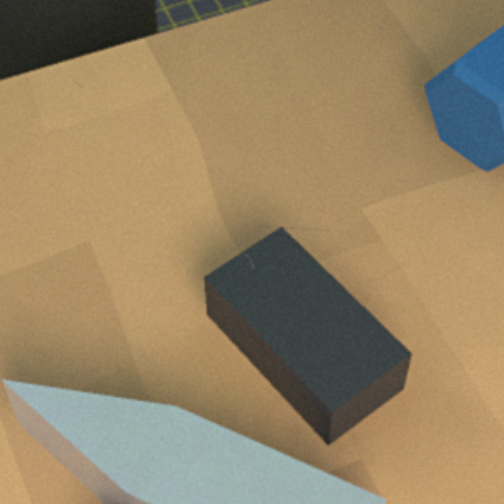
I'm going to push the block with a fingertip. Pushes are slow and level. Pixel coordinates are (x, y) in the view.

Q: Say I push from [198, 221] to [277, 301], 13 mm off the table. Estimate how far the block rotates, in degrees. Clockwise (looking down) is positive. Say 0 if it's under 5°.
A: 0
